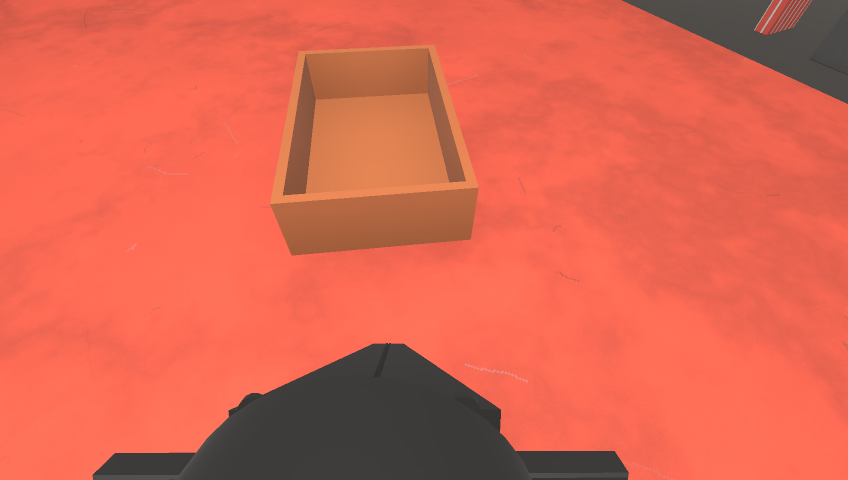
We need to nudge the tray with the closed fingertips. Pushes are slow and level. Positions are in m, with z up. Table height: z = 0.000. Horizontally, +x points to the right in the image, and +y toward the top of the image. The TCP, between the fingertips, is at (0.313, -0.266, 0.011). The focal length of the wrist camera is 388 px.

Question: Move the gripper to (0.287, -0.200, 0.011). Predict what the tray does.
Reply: It slides, and turns clockwise by about 5° (seen from above).

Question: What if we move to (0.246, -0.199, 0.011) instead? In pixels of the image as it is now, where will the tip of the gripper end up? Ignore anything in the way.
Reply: (239, 205)

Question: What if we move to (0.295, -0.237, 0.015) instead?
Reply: (339, 275)
